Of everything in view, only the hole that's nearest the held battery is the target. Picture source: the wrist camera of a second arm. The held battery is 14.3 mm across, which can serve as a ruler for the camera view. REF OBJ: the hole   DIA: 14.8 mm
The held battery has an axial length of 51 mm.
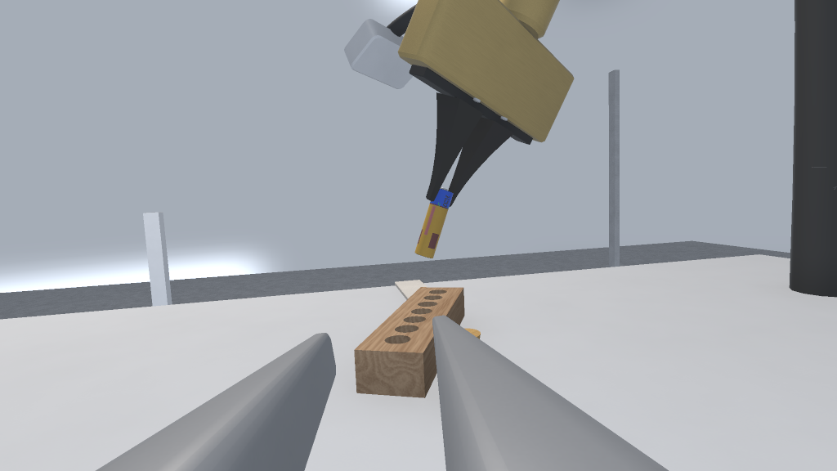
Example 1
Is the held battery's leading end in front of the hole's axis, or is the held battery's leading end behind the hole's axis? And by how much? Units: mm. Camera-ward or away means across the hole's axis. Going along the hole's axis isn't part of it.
Unclear from this view: probably between 1.0 mm in front and 11.0 mm behind. I'd look again from closer, or from another side.
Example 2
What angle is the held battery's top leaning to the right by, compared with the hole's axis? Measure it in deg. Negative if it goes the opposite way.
+20
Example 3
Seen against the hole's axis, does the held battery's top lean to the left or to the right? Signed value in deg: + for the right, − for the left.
+20
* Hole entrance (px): (427, 304)
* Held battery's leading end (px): (423, 255)
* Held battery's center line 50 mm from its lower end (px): (444, 190)
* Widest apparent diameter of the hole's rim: 20 px
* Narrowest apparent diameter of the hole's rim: 5 px
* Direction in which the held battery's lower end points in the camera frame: [-0.29, 0.95, 0.05]
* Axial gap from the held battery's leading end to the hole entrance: 35.5 mm
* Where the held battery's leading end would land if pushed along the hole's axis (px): (425, 303)
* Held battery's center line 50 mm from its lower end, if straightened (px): (420, 187)
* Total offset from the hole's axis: 3.3 mm
